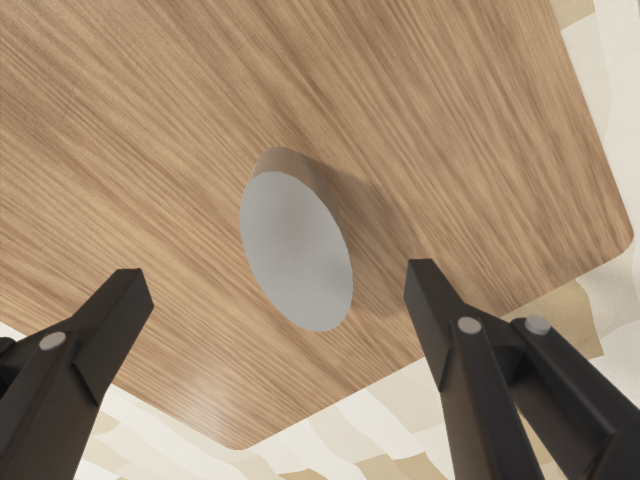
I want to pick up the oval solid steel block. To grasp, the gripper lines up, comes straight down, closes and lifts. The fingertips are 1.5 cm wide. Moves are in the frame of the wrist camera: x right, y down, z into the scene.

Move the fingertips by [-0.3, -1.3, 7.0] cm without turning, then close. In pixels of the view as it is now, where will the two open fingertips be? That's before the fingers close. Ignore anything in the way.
[212, 243] and [366, 238]

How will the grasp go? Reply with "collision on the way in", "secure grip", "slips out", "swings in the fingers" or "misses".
secure grip
